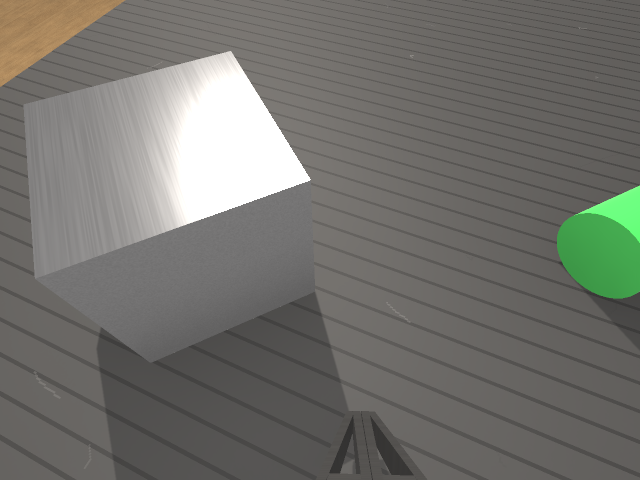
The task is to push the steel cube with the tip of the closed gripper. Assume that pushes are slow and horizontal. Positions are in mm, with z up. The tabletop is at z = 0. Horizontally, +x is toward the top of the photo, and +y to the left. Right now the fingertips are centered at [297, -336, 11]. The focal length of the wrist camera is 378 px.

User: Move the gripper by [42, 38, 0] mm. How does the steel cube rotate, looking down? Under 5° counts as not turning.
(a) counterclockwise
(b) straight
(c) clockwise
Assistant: b

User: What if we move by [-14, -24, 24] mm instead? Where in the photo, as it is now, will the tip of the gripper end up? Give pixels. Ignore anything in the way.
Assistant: [494, 476]

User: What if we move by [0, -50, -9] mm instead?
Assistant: [528, 424]

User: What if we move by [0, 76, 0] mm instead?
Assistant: [85, 420]
